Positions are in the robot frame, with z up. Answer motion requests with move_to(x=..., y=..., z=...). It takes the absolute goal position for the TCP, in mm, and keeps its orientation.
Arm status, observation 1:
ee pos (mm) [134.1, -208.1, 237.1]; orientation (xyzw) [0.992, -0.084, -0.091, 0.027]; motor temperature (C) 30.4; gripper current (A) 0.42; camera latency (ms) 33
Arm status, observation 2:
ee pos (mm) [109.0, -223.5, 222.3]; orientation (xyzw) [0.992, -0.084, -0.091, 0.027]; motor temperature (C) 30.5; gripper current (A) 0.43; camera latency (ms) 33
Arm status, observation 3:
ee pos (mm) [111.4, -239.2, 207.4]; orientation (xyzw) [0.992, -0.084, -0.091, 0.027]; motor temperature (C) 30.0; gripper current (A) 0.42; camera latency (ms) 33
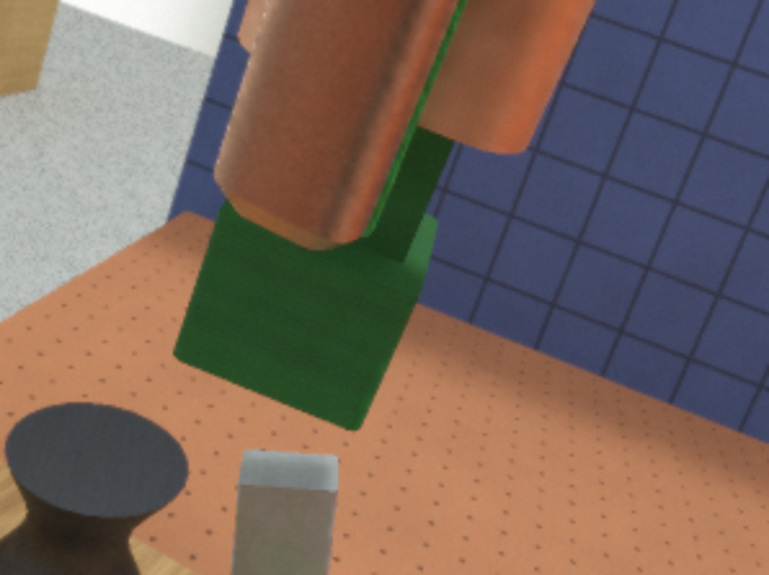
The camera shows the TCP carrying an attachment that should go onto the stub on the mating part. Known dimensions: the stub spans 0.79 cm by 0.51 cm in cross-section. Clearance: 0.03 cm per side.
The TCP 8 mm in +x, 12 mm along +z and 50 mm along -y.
move_to(x=119.4, y=-289.2, z=219.4)
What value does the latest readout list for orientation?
[0.992, -0.084, -0.091, 0.027]
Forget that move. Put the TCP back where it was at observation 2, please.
move_to(x=109.0, y=-223.5, z=222.3)
